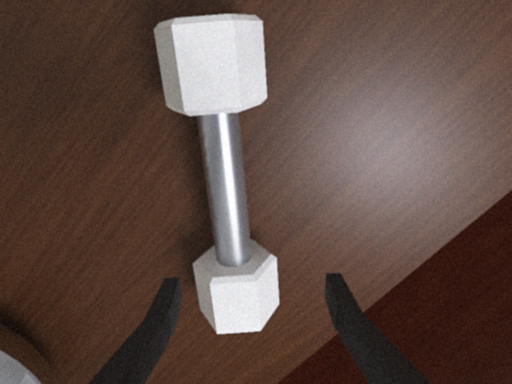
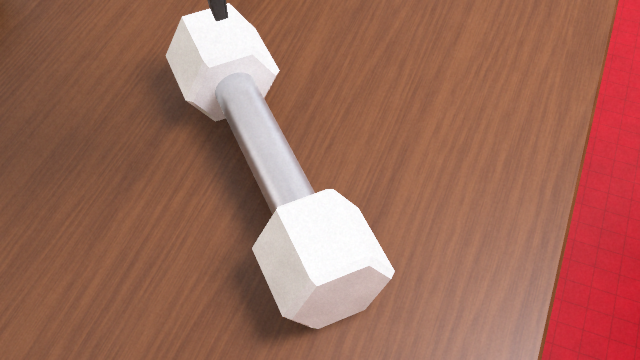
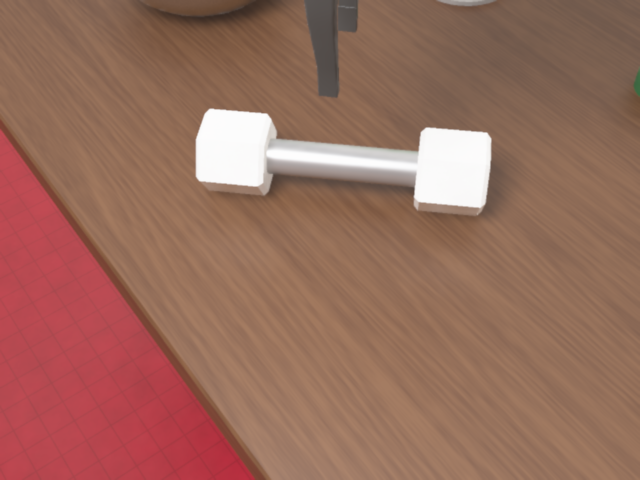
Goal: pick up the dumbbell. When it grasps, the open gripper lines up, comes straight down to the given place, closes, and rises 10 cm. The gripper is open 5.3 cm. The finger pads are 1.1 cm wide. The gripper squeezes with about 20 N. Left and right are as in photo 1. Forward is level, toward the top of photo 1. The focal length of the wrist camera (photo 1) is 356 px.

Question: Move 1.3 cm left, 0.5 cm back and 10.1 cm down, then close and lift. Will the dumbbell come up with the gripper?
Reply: Yes.

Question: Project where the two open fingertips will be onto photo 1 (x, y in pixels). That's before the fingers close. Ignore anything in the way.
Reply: (188, 194) and (272, 192)

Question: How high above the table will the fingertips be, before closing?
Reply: 2.2 cm

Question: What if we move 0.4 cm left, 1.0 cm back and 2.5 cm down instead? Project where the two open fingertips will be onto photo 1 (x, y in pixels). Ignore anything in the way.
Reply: (183, 271) and (303, 268)

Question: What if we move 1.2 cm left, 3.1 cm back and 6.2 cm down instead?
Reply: (183, 263) and (278, 261)
